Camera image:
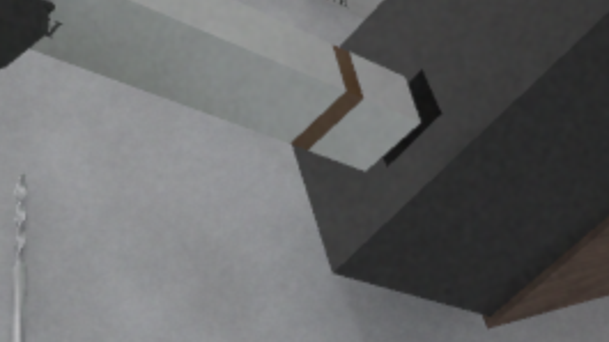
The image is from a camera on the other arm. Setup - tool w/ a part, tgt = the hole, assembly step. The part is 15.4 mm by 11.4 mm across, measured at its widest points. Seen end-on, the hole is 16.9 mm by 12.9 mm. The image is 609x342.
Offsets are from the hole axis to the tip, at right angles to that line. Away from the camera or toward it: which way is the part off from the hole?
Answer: toward

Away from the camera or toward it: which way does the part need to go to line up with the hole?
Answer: away

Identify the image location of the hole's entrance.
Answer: (404, 118)

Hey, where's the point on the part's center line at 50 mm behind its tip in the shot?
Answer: (163, 33)

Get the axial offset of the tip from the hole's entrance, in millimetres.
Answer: 12.0 mm

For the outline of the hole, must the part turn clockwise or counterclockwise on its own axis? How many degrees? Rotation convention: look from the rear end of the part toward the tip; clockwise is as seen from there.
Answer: counterclockwise, 3.6°

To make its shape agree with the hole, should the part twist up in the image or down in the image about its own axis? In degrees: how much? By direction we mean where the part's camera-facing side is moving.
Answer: up, 3.6°

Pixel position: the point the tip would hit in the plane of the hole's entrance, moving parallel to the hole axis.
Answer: (433, 143)

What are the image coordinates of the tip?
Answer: (388, 125)

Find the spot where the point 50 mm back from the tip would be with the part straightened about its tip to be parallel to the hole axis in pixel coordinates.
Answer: (163, 33)

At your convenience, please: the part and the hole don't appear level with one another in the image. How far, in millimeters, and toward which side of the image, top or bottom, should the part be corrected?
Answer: Toward the top, 2.5 mm

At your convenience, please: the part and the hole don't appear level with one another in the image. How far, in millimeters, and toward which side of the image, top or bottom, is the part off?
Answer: Toward the bottom, 2.5 mm
